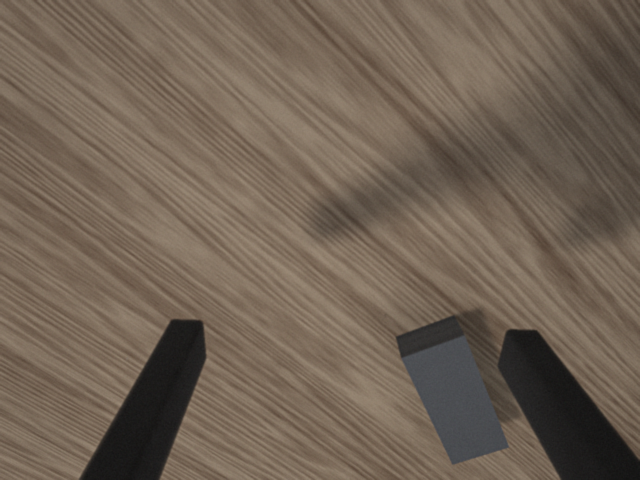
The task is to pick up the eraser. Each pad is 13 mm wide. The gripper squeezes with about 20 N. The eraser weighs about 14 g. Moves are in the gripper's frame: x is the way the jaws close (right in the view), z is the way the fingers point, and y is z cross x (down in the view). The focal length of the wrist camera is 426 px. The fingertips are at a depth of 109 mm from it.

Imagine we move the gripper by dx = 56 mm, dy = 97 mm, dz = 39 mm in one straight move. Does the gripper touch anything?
No

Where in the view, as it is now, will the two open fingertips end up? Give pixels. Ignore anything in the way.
(377, 474) and (550, 478)
